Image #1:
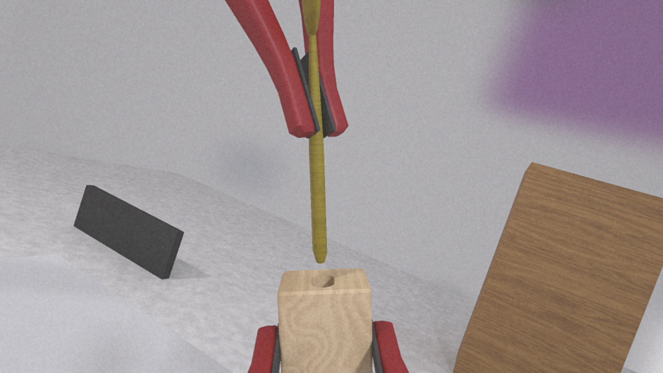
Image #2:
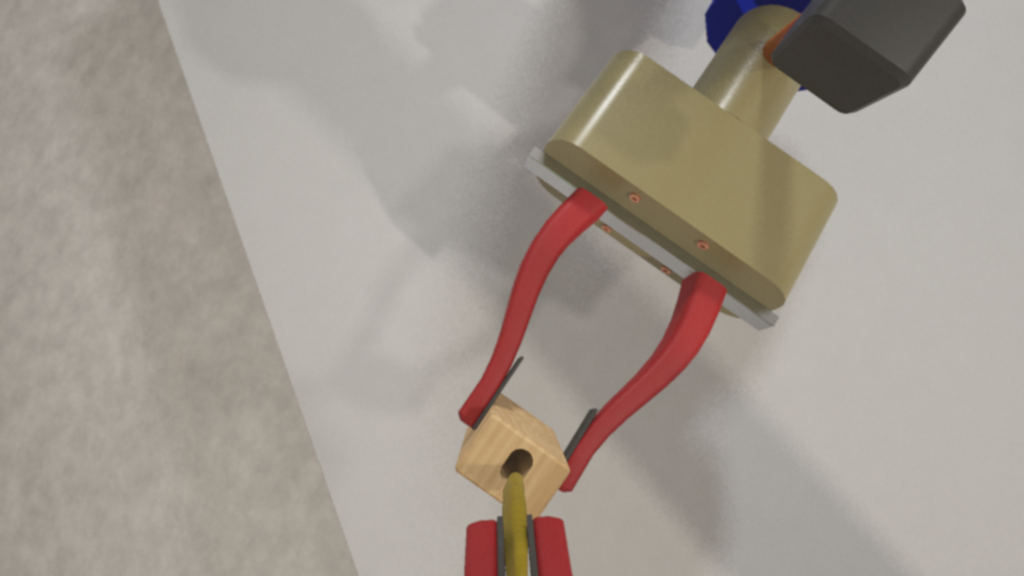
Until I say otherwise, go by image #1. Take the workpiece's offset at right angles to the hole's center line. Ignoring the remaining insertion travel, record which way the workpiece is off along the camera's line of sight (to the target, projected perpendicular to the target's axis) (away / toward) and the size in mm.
Away, 4 mm
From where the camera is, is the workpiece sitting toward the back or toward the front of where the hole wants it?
back
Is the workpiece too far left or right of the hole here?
left
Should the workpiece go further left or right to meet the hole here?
right
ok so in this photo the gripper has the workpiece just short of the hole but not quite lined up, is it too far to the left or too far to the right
too far to the left
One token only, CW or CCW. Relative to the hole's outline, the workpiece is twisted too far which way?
CCW
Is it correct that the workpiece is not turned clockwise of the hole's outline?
Yes
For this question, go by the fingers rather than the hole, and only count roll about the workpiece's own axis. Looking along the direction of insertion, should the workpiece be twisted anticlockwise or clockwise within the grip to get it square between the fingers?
anticlockwise
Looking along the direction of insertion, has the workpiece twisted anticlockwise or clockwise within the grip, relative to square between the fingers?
clockwise
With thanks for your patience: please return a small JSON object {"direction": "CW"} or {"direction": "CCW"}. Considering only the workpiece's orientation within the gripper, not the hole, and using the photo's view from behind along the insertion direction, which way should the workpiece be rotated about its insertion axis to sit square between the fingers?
{"direction": "CCW"}
